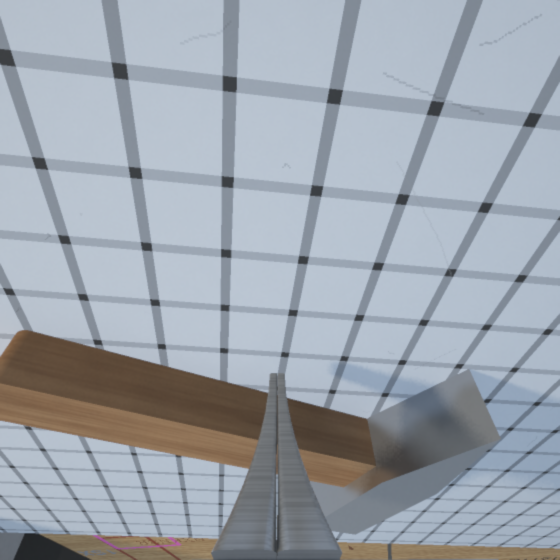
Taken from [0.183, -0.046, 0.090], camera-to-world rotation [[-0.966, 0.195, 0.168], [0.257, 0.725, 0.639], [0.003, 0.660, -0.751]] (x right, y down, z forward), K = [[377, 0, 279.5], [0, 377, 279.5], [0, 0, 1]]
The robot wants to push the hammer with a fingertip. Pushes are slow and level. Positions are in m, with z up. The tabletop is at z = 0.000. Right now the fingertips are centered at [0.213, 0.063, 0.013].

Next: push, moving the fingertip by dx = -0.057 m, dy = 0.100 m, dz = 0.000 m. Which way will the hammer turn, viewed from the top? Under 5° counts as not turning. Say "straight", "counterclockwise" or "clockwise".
clockwise

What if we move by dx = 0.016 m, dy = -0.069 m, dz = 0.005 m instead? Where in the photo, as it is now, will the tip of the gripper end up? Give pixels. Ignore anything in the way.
[134, 242]
